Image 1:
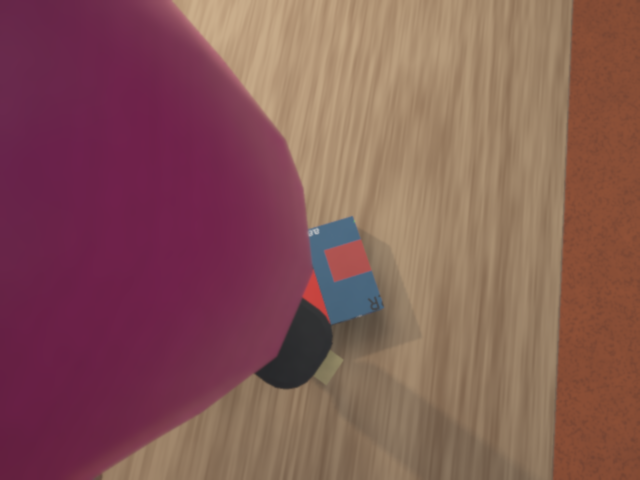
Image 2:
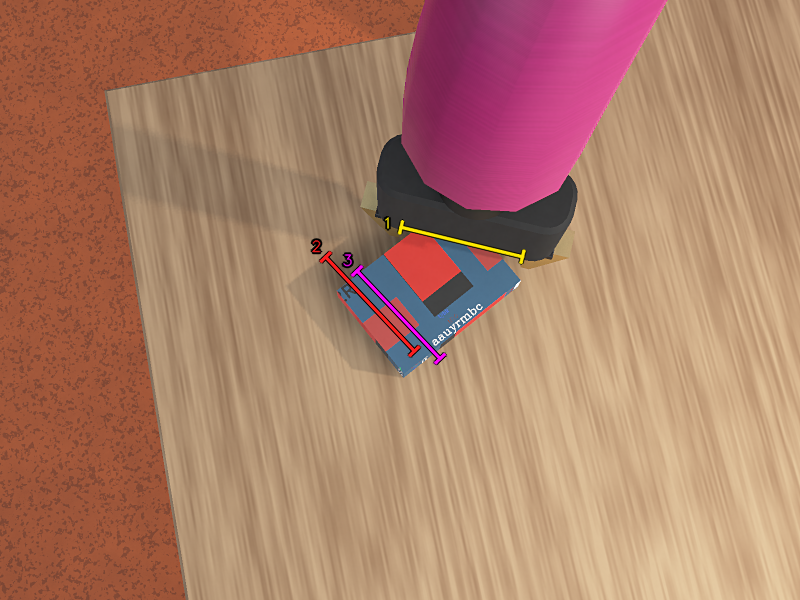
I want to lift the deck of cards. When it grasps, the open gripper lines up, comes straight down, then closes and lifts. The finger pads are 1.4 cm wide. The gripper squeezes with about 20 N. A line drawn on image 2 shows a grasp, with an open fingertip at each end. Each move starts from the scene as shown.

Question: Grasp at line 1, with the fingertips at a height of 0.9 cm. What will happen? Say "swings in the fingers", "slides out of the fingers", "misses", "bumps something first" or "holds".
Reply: slides out of the fingers

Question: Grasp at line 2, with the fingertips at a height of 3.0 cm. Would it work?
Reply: No
